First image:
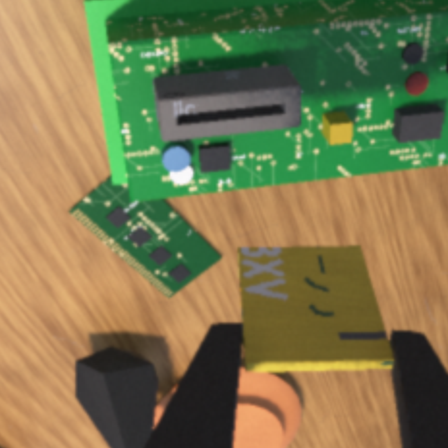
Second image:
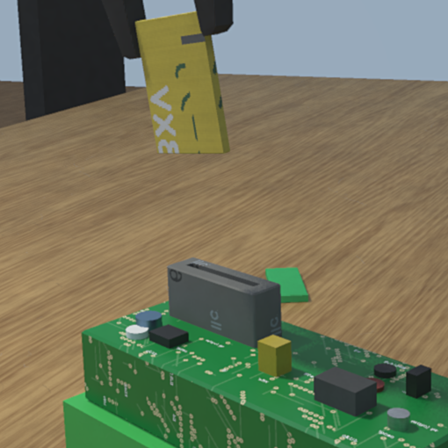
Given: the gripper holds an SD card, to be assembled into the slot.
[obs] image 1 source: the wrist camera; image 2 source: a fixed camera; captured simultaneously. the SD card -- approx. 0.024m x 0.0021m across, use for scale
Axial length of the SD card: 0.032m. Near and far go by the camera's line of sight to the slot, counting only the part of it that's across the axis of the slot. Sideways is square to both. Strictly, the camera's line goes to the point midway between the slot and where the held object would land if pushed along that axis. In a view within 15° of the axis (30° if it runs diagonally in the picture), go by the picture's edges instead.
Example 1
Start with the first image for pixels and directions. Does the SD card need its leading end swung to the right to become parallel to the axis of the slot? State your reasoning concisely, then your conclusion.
Leading end at (298, 250)
30 mm back along its center line: (318, 357)
If it were straight, that would be at (343, 350)
The difference has a component of 26.5 px to the left
At about 6.16 px/mm, that's 26.5 / 6.16 = 4.3 mm
Its tail end leans asin(4.3 / 30) = 8° that way, so its leading end points to the right
So: No

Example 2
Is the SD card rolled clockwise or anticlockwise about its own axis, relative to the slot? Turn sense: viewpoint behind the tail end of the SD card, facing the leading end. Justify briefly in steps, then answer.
Across its leading end, its midline runs from (237, 251) to (359, 249)
Matched to the slot, that would run from (237, 253) to (360, 247)
So it's rolled about 2° clockwise
So: Clockwise

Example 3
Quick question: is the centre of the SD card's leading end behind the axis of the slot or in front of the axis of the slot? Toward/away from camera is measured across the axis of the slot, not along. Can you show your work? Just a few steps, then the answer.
The first image: leading end at (298, 250), slot at (231, 114)
The second image: leading end at (192, 152), slot at (221, 274)
Let g be the gap along the axis, d the offset away from the first image's camera, and s the offset to the right in the first image
s ≈ 1.3 mm
In the first image it looks 28.8 mm out along the axis: 0.41 g + 0.91 d - 0.01 s = 28.8
In the second image it looks 28.0 mm out along the axis: 0.94 g - 0.3 d - 0.14 s = 28.0
Solving: g = 35.0 mm, d = 15.9 mm
So: Behind

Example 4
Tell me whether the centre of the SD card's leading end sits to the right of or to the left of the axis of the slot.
Right
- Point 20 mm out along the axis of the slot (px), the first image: (248, 153)
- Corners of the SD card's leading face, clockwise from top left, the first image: (237, 247), (360, 244), (359, 253), (237, 255)
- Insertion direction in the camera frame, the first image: [-0.18, -0.60, 0.78]
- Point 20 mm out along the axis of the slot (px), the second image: (219, 197)
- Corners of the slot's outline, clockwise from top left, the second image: (185, 265), (192, 262), (260, 284), (253, 286)
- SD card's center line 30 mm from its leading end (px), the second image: (171, 24)
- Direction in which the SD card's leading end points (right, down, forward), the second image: [0.17, 0.98, 0.11]
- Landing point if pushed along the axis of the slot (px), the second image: (198, 295)
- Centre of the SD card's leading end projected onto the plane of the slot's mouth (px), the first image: (262, 169)

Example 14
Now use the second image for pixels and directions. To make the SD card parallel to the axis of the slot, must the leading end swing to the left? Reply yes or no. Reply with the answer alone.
Yes

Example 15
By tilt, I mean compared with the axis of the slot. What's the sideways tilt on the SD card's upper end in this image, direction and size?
Left, 7°
